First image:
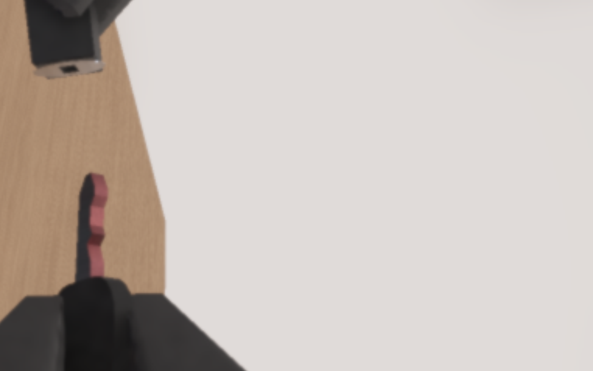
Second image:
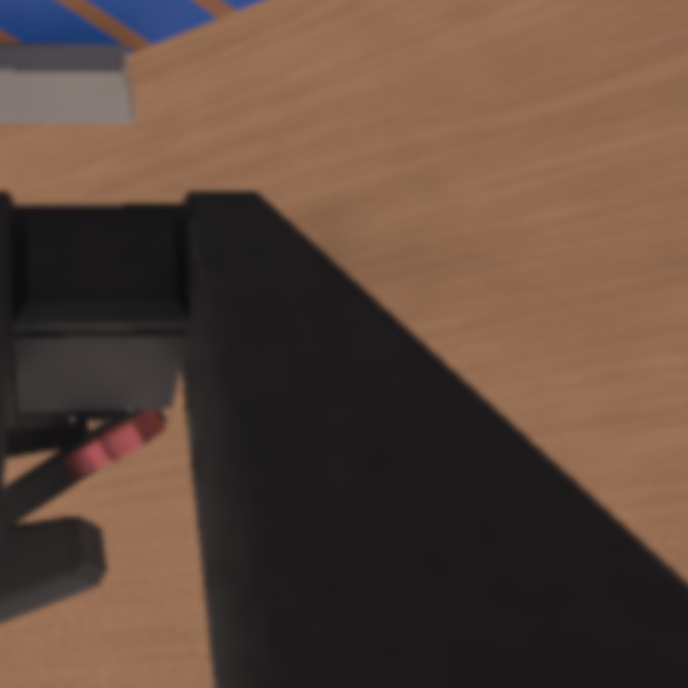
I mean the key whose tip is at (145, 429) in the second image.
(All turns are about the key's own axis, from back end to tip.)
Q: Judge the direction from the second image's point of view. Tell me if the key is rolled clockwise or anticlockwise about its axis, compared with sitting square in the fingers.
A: anticlockwise
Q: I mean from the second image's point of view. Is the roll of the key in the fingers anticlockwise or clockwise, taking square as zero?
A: anticlockwise
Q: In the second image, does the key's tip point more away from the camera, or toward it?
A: toward
